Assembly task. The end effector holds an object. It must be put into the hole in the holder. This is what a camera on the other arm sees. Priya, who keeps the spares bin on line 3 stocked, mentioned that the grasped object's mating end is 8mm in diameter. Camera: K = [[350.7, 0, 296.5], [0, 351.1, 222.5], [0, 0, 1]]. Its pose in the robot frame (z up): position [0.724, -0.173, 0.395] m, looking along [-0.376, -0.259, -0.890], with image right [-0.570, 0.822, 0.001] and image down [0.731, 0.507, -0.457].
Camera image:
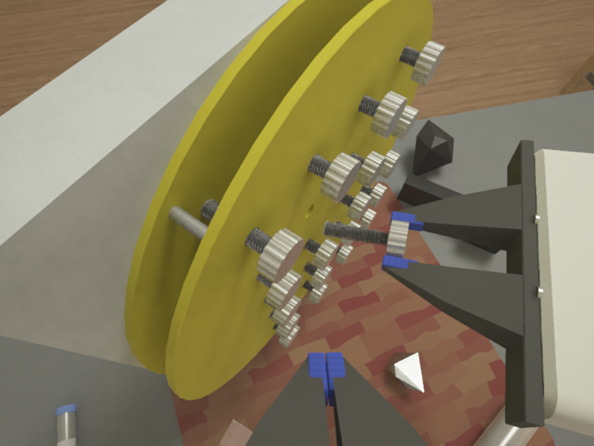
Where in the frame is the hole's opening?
(309, 211)
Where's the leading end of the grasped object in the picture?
(325, 228)
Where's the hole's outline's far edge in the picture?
(311, 212)
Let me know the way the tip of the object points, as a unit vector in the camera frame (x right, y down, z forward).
[-0.94, -0.16, 0.29]
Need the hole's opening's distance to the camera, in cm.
18.4 cm
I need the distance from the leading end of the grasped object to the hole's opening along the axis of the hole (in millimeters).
12.4 mm
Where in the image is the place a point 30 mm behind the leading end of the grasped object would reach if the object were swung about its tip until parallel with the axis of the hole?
(377, 260)
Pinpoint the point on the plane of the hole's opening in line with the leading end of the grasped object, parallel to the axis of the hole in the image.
(304, 216)
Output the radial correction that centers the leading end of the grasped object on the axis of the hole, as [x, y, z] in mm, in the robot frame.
[-4.6, 0.0, -1.4]
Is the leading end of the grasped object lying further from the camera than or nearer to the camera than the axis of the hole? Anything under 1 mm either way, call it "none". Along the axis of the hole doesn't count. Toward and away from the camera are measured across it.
nearer
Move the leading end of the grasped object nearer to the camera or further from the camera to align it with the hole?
further
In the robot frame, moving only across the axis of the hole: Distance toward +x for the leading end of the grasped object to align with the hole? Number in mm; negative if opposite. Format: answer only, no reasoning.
-4.6
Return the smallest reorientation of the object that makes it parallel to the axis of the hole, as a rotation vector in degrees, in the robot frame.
[-11, 0, -18]
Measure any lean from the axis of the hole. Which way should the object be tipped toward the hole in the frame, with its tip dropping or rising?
rising
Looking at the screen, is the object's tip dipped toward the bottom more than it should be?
Yes
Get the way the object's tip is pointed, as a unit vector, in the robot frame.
[0.31, -0.93, -0.18]
